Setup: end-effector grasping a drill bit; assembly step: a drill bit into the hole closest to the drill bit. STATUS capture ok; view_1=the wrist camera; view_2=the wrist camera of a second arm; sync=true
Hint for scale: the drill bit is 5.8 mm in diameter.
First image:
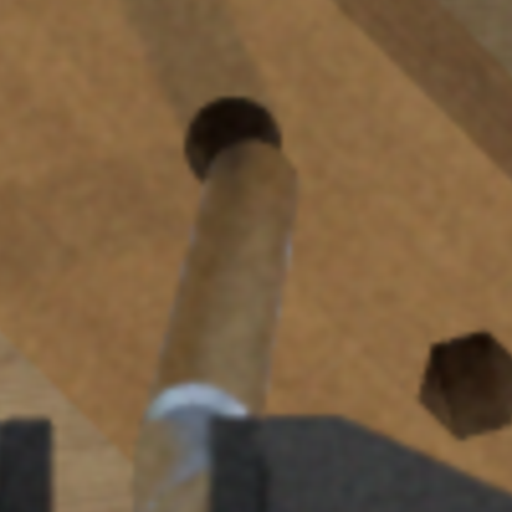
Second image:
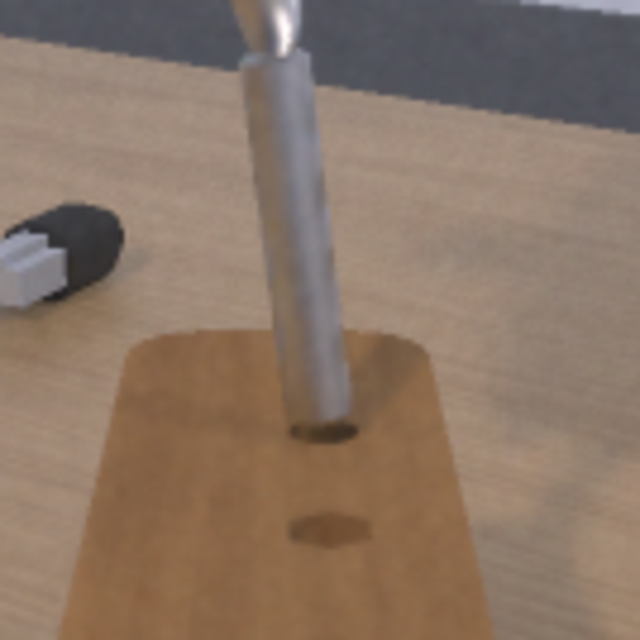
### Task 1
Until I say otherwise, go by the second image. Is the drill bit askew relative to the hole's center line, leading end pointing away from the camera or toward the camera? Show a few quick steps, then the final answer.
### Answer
If it were straight, the drill bit would be seen about 70° from end-on
It's seen about 74° from end-on
Its back end leans 74 - 70 = 4° away from the camera, so its leading end points toward the camera
Final answer: Toward
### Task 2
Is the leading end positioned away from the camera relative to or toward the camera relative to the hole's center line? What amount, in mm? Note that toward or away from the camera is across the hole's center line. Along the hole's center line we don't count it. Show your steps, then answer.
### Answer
The second image: leading end at [319, 419], hole at [323, 431]
The first image: leading end at [253, 183], hole at [233, 145]
Let g be the gap along the axis, d the offset away from the second image's camera, and s the offset to the right in the second image
s ≈ -0.3 mm
In the second image it looks 1.1 mm out along the axis: 0.94 g + 0.35 d = 1.1
In the first image it looks 2.3 mm out along the axis: 0.34 g - 0.77 d - 0.55 s = 2.3
Solving: g = 1.9 mm, d = -1.9 mm
Final answer: Toward, 1.9 mm
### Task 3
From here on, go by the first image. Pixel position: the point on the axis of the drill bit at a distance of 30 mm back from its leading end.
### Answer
[199, 437]
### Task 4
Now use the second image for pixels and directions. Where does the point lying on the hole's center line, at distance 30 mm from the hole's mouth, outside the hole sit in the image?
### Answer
[327, 87]
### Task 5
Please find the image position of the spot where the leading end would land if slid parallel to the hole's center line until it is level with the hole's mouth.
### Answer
[319, 440]
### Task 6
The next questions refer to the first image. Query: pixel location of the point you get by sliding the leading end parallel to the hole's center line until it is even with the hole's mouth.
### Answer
[252, 172]
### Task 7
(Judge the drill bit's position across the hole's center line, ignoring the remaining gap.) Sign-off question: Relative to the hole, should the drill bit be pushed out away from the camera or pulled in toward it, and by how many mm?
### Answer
In toward the camera, 1.8 mm
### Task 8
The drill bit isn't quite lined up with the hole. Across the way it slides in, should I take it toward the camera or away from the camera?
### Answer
toward
